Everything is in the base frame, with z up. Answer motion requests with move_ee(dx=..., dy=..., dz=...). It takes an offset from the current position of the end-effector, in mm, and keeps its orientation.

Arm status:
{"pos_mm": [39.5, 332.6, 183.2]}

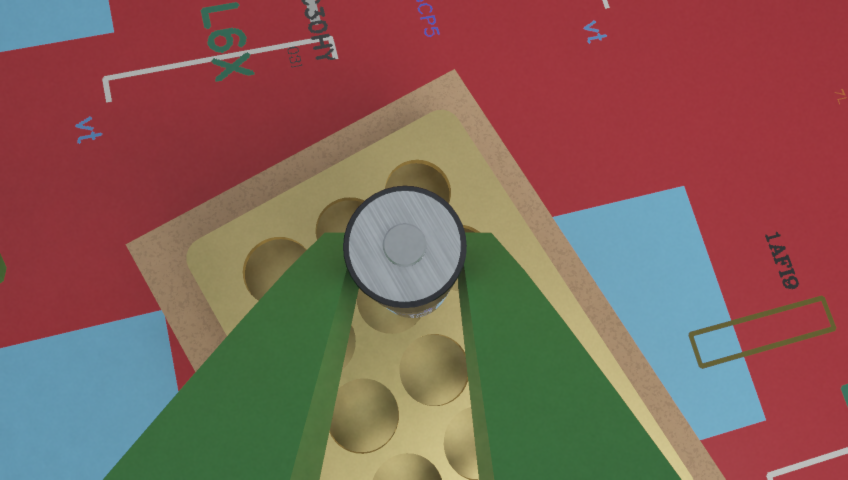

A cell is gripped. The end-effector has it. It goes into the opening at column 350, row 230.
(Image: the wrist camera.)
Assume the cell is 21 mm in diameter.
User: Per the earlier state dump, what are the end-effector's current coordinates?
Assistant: [39.5, 332.6, 183.2]
